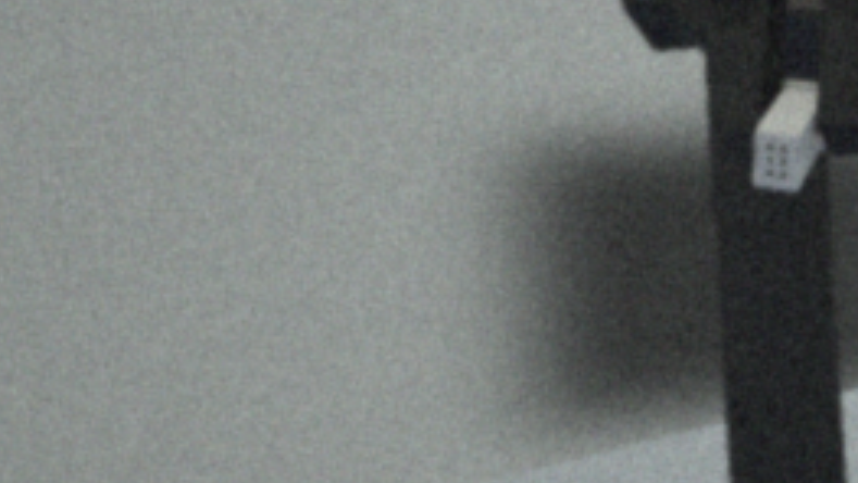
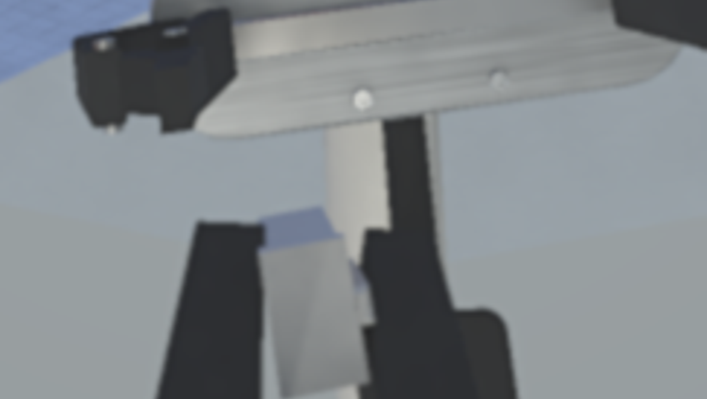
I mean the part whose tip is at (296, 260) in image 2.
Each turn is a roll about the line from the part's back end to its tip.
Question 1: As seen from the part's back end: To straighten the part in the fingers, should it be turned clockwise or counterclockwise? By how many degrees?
clockwise, 12 deg
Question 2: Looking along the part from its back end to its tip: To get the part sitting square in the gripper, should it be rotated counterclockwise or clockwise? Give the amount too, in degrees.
clockwise, 12 deg
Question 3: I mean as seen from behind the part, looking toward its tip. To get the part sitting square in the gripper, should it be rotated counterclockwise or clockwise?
clockwise
